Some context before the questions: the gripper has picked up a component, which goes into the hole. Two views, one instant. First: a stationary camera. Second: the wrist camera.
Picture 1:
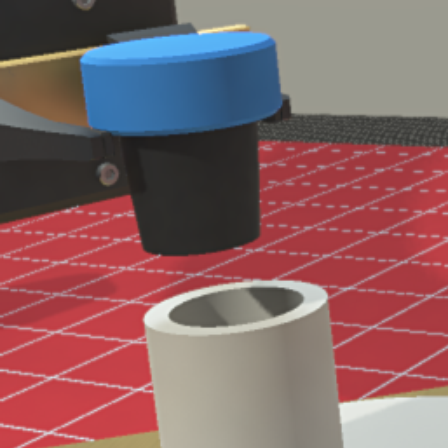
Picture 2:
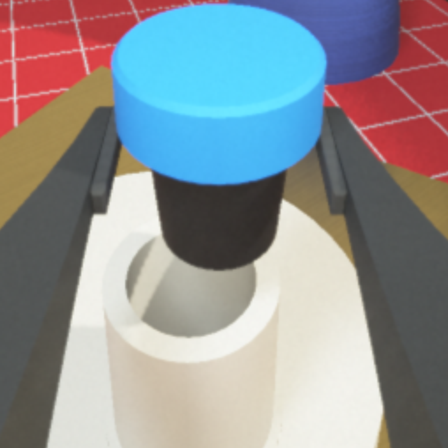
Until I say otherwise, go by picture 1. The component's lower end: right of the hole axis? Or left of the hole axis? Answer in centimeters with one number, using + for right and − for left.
-0.49
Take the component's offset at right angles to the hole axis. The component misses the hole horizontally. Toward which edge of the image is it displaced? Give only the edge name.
left
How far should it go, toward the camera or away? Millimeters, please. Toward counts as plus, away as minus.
-2.3 mm
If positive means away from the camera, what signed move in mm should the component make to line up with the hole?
+2.3 mm
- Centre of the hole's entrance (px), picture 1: (236,306)
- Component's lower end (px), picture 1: (201,240)
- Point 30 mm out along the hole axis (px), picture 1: (218,151)
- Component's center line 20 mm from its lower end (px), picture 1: (189,135)
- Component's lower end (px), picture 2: (219,222)
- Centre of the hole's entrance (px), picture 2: (191,276)
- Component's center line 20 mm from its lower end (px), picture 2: (218,132)
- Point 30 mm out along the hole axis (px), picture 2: (188,151)
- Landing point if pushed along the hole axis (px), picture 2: (219,278)
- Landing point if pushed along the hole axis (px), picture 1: (210,313)
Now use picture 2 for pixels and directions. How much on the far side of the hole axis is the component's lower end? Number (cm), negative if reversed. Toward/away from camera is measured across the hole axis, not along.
-0.06
